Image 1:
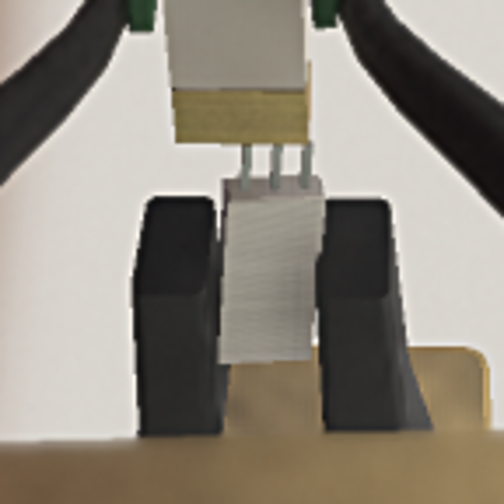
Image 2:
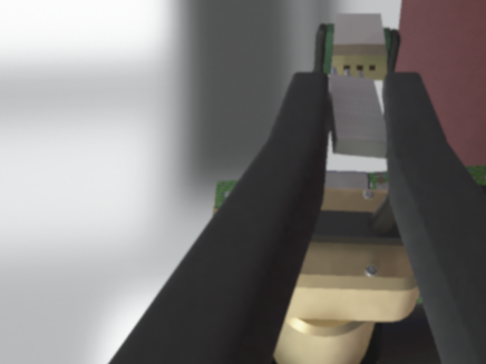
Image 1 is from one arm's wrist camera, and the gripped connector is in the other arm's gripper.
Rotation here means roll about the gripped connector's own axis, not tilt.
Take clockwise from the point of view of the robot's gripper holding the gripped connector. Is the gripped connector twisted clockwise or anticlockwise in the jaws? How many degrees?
Clockwise, 12°
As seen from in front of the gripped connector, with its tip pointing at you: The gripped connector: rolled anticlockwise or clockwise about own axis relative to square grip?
Anticlockwise
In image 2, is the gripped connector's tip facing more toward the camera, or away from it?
Away
